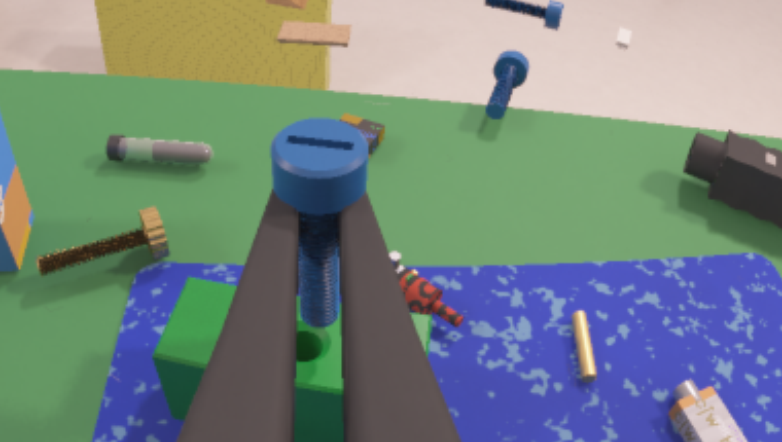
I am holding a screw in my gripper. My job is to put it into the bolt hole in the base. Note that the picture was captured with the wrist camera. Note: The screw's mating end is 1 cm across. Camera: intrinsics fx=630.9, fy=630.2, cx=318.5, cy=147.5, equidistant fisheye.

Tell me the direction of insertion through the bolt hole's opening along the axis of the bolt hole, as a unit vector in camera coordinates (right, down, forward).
[-0.01, 0.81, 0.59]
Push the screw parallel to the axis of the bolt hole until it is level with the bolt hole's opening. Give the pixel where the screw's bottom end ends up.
(318, 340)
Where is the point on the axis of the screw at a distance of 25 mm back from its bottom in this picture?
(319, 243)
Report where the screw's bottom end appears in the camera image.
(319, 313)
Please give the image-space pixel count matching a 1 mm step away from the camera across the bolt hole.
3.1
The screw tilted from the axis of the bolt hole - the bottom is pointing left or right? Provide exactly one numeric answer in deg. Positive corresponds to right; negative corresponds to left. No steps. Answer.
1
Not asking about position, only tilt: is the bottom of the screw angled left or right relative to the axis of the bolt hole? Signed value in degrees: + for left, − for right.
-1
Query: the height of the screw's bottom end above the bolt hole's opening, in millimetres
11.4 mm
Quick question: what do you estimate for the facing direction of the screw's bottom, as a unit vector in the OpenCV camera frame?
[0.00, 0.80, 0.60]
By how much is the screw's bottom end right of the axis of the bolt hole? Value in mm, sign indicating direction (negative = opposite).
4.0
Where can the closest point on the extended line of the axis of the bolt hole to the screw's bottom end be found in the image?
(303, 315)
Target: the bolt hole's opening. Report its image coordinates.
(303, 341)
